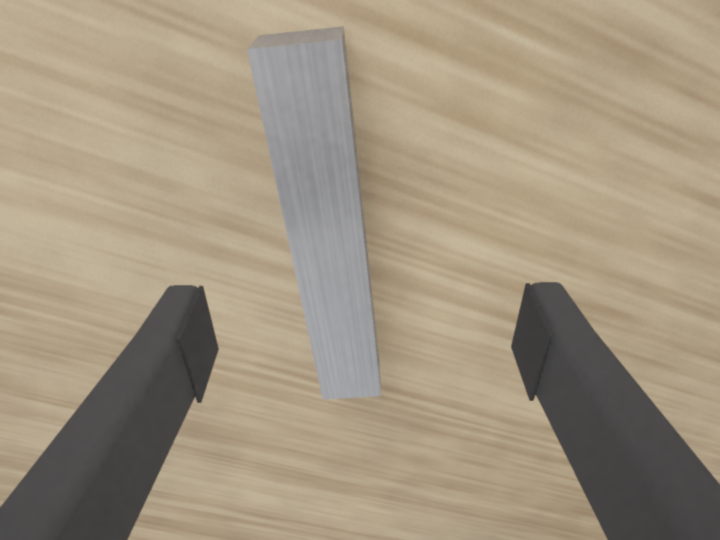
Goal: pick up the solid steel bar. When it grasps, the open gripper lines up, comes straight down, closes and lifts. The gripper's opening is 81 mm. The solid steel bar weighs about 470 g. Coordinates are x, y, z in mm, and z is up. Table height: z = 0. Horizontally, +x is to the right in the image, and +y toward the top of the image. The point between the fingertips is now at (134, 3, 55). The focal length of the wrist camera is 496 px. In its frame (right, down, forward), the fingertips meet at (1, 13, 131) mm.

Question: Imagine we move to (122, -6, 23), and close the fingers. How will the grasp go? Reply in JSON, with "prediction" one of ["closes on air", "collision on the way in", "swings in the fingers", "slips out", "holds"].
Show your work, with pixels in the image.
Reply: Open fingertips: (205, 274) and (452, 272)
Their height above the table: 23 mm
Way in: clear.
Between the pads: nothing. They close 5 mm short of it.
Answer: {"prediction": "closes on air"}

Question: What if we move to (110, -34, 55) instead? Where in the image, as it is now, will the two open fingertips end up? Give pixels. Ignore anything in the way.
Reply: (156, 409) and (418, 408)

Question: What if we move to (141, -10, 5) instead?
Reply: (271, 253) and (495, 251)
